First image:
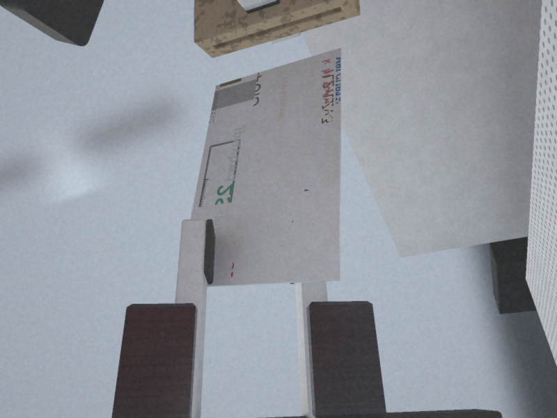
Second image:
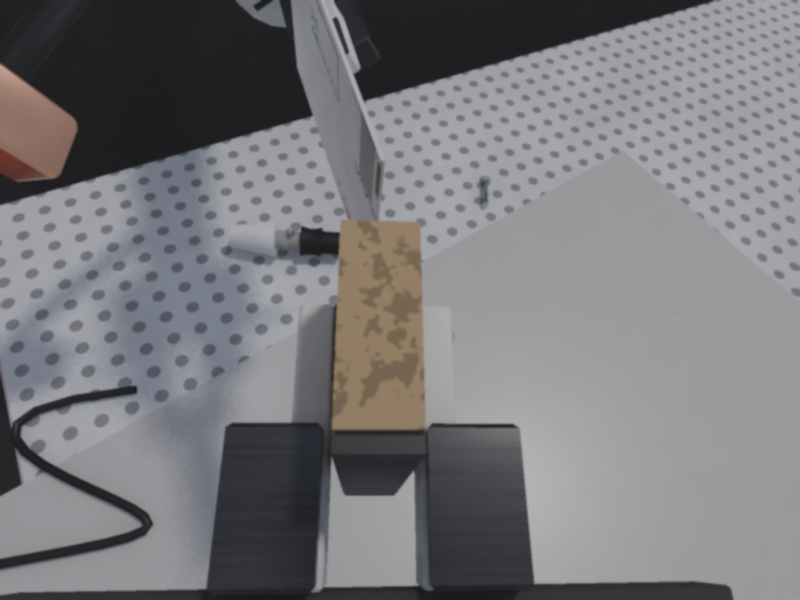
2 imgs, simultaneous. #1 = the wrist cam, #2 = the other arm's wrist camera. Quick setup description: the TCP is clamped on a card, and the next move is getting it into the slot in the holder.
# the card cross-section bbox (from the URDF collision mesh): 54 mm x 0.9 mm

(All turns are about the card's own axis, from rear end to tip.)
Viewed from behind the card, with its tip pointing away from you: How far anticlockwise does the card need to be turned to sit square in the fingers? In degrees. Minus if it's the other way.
-30
